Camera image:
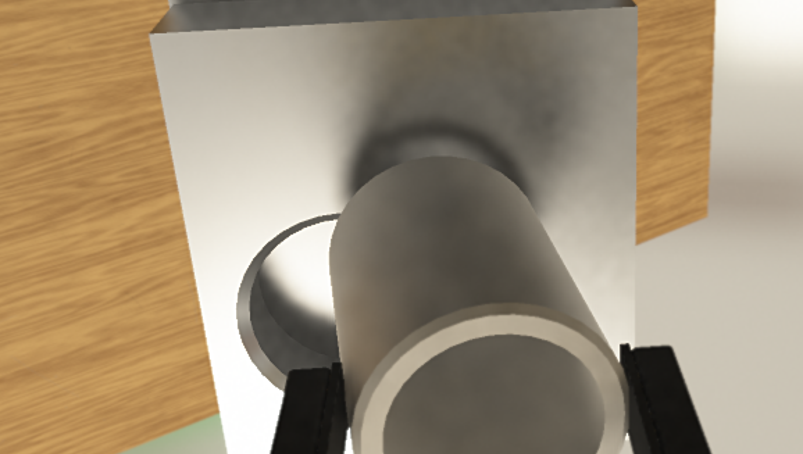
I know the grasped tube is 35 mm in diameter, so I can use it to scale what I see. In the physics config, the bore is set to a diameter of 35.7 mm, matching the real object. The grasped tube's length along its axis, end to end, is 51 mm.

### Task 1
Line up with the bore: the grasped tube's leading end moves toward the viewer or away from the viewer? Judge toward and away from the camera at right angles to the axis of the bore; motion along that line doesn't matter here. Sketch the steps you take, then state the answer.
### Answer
Leading end at (437, 257), bore at (352, 317)
Gap along the axis ≈ 9.1 mm
Pushed straight in, it lands at (436, 234)
Its miss has a component of 84.4 px toward the viewer
Scale that way ≈ 5.21 px/mm
Offset = 84.4 / 5.21 = 16.2 mm
Answer: away
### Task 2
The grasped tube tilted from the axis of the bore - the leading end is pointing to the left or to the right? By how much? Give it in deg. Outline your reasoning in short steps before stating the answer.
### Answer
Leading end at (437, 257)
50 mm back along its center line: (494, 428)
If it were straight, that would be at (448, 432)
The difference has a component of 46.5 px to the right
At about 8.14 px/mm, that's 46.5 / 8.14 = 5.7 mm
Its tail end leans asin(5.7 / 50) = 7° that way, so its leading end points to the left
Answer: 7° left
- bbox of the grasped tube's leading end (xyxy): [328, 156, 541, 351]
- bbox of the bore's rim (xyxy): [248, 224, 454, 403]
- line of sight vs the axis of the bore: 28°
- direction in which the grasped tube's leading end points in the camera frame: [-0.22, -0.44, 0.87]
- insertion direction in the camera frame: [-0.10, -0.45, 0.89]
